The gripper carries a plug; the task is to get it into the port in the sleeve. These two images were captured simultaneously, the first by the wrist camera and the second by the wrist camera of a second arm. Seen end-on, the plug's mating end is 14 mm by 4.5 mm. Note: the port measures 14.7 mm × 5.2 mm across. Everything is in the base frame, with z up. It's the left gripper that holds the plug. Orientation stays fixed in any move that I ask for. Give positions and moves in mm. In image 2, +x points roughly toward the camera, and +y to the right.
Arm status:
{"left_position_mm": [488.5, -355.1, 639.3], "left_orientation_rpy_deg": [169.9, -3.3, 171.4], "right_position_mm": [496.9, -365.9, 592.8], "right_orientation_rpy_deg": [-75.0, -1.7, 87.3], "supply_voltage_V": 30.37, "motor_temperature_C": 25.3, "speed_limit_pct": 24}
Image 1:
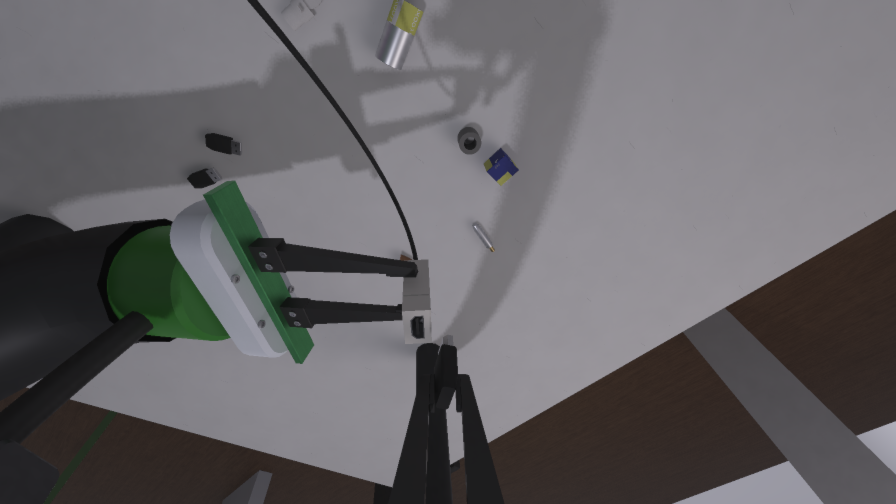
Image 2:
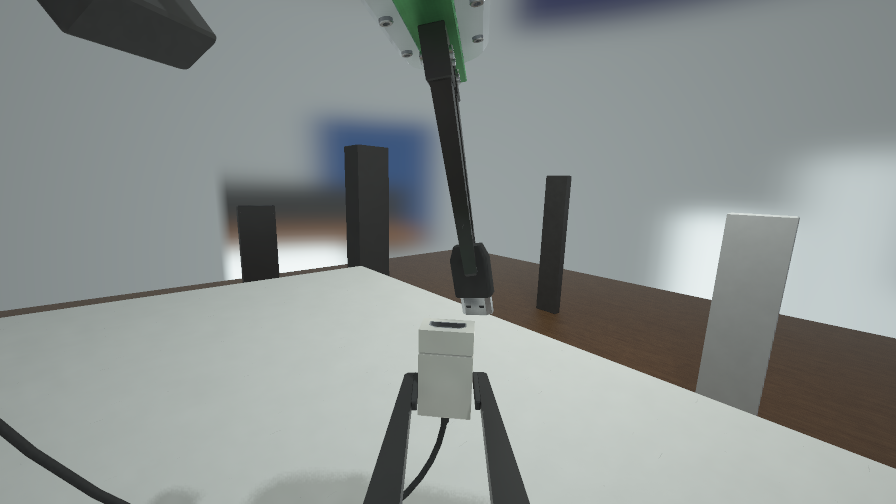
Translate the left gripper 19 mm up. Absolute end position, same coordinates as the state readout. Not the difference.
[488.5, -355.1, 658.3]
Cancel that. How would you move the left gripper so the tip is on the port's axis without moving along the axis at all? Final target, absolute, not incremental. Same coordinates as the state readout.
[499.5, -369.4, 639.3]
